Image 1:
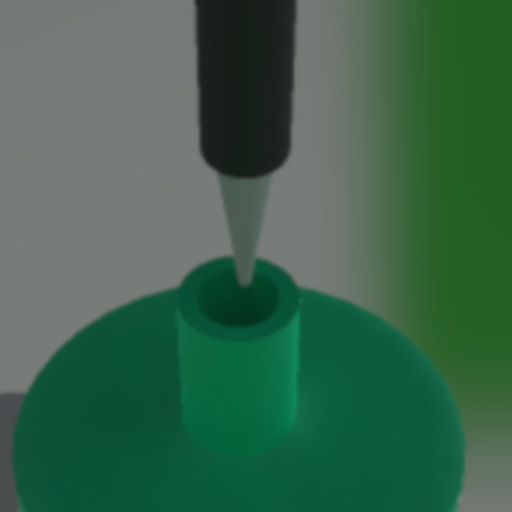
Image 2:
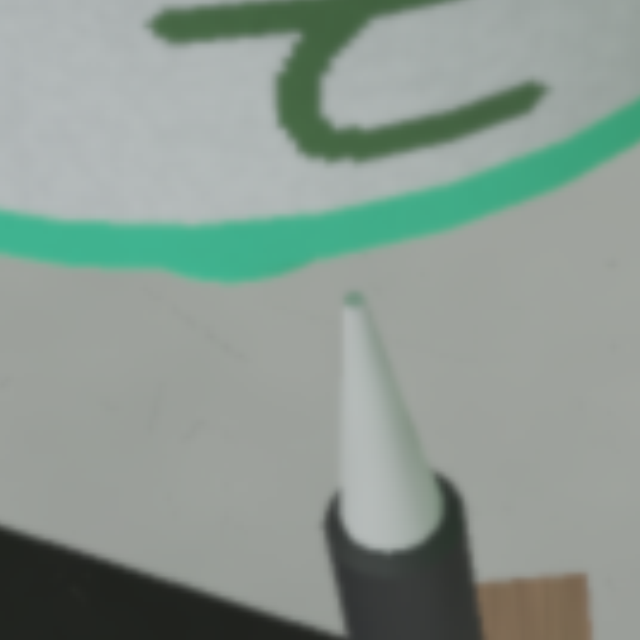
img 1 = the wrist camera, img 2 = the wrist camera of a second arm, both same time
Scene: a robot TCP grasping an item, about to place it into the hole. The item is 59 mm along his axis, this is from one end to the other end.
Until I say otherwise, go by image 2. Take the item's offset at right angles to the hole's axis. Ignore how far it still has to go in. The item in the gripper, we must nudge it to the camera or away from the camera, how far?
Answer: Away from the camera, 1 mm.
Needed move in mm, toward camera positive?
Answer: -1 mm
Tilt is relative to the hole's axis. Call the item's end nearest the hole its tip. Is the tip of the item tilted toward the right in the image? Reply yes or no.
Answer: no
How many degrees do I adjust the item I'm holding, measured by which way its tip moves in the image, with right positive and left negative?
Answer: 6.2°
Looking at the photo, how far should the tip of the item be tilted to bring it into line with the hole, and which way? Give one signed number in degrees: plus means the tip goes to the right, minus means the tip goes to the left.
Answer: 6.2°
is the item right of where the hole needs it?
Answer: yes
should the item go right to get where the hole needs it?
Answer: no
